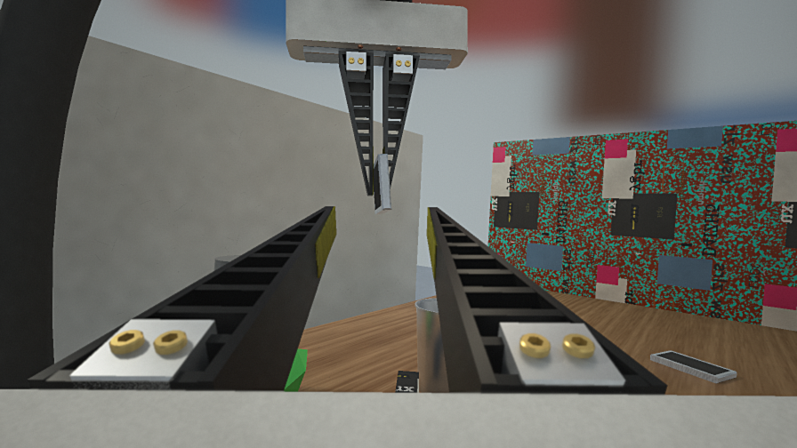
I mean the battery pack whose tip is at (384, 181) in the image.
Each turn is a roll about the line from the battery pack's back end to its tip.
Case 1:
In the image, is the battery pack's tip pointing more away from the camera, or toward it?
toward
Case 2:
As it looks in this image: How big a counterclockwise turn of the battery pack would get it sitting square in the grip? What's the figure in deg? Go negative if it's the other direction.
-4
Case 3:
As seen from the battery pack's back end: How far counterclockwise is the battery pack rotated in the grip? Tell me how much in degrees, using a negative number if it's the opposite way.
-4
